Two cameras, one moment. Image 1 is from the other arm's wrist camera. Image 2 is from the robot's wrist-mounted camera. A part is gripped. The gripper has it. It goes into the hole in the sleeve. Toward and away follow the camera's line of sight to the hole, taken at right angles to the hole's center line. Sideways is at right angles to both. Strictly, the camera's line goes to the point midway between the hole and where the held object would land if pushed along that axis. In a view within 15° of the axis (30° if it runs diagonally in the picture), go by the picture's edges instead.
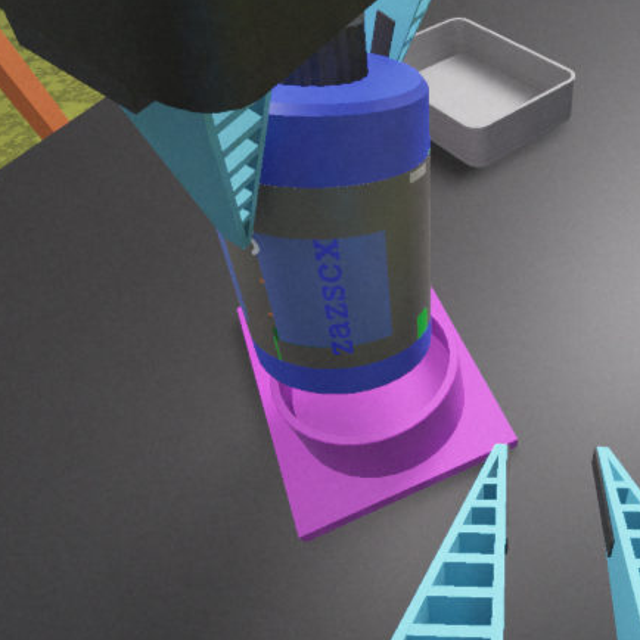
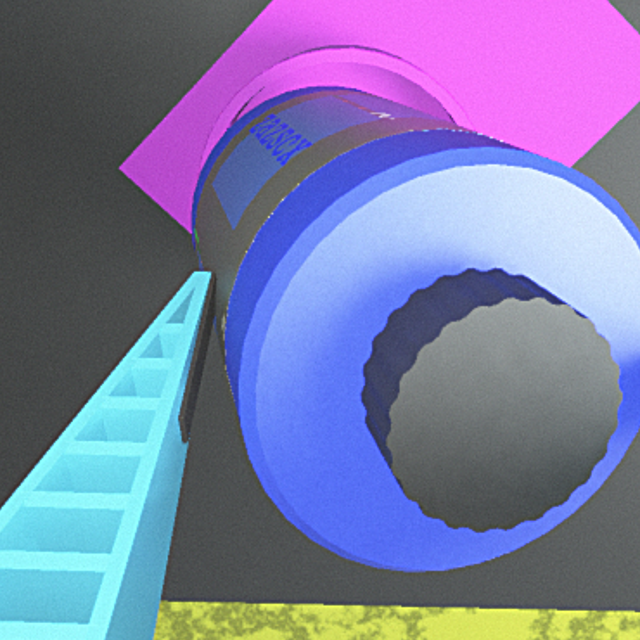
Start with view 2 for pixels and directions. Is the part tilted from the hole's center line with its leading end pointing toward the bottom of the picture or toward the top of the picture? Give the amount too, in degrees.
1° up

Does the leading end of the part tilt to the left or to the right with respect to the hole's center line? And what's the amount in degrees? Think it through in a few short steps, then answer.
Leading end at [322, 215]
50 mm back along its center line: [382, 280]
If it were straight, that would be at [312, 278]
The difference has a component of 69.7 px to the right
At about 5.21 px/mm, that's 69.7 / 5.21 = 13.4 mm
Its tail end leans asin(13.4 / 50) = 16° that way, so its leading end points to the left
Answer: 16° left

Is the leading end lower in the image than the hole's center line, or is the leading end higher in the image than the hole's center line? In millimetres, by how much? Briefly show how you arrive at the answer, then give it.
Leading end at [322, 215], hole at [343, 196]
Gap along the axis ≈ 20.2 mm
Pushed straight in, it lands at [325, 198]
Its miss has a component of 1.7 px toward the bottom of the picture
Scale that way ≈ 3.53 px/mm
Offset = 1.7 / 3.53 = 0.5 mm
Answer: 0.5 mm lower

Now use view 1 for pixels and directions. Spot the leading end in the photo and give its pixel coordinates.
[347, 340]

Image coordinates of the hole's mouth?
[364, 360]

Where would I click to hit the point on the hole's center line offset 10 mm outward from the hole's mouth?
[358, 346]

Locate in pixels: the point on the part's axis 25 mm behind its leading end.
[338, 285]

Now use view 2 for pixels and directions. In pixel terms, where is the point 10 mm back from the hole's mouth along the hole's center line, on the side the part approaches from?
[342, 204]

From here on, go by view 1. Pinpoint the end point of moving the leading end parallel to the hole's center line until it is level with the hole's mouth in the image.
[360, 369]
